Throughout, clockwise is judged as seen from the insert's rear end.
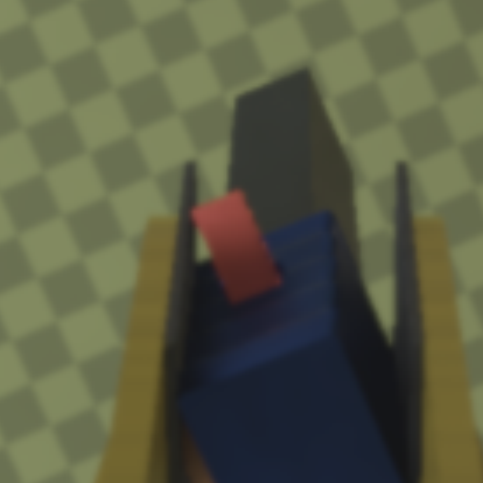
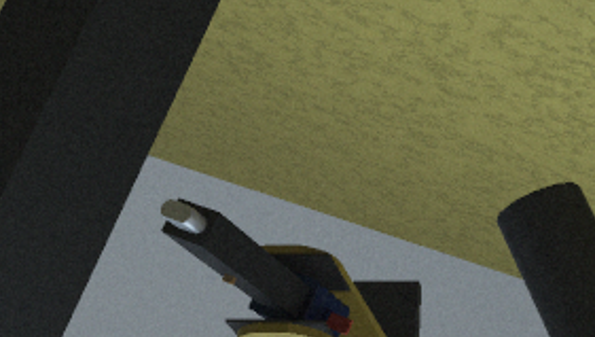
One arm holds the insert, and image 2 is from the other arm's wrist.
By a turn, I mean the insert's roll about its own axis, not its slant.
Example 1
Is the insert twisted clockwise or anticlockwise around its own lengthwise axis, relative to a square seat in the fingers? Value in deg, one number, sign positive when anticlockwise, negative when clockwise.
+22.8
